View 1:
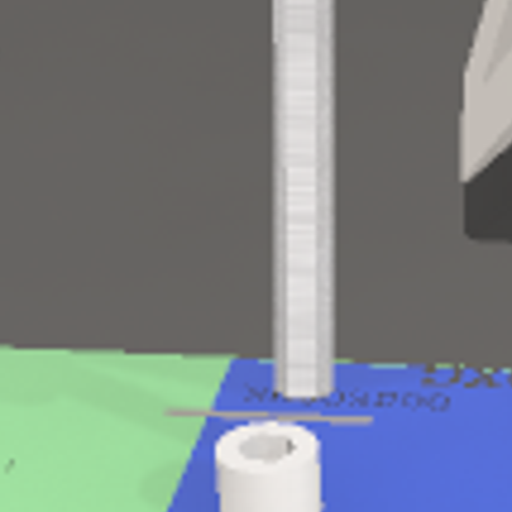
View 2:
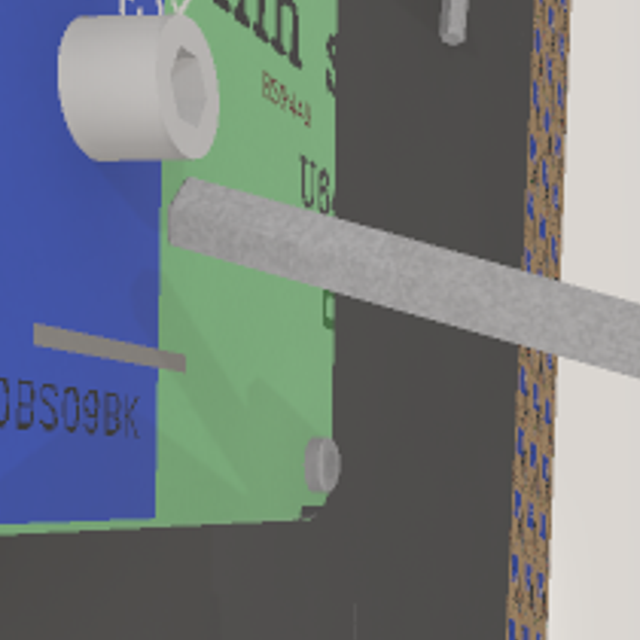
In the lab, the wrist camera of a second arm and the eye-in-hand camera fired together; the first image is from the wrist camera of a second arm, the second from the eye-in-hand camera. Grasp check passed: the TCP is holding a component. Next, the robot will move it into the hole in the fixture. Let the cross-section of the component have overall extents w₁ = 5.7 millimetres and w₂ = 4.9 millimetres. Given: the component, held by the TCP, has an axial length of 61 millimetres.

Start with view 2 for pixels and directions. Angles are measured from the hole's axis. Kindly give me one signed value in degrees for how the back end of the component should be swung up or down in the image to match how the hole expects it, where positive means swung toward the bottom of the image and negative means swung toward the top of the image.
-16°
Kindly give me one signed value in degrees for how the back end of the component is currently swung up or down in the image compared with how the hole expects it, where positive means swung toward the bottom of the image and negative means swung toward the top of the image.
+16°
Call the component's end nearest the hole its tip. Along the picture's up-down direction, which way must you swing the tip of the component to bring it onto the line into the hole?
Downward
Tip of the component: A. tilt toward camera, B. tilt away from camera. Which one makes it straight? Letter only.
A
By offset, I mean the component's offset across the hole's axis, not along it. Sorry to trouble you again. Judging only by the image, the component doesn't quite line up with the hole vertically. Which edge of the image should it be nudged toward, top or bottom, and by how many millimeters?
Top, 8.7 mm
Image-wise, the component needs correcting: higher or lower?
Higher
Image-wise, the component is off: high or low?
Low
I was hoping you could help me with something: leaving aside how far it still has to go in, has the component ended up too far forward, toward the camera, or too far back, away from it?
forward
